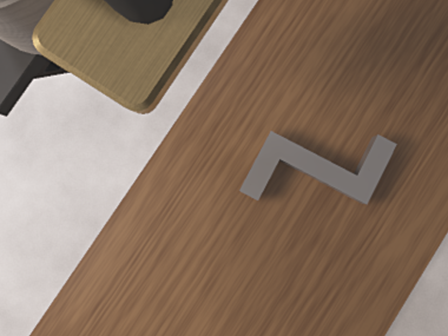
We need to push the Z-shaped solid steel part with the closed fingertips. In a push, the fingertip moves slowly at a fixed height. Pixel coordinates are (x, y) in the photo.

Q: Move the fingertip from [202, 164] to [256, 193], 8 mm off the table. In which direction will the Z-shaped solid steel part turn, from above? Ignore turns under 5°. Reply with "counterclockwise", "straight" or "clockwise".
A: counterclockwise
